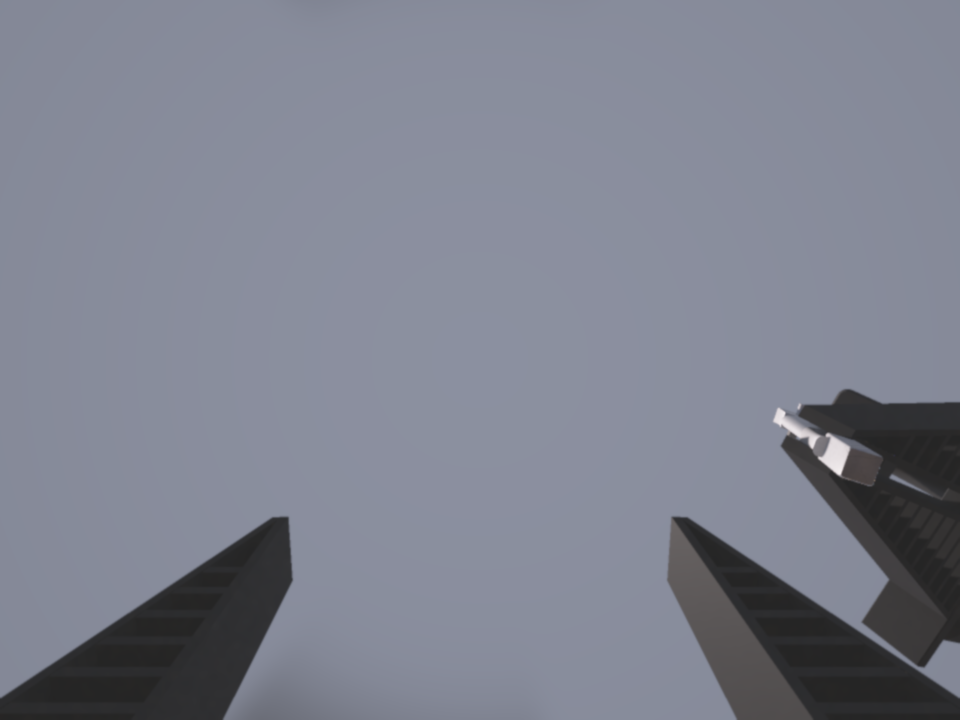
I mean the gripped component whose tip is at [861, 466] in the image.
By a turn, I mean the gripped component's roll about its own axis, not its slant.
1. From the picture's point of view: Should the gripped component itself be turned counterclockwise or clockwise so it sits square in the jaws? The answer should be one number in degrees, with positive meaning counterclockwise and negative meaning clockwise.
-10
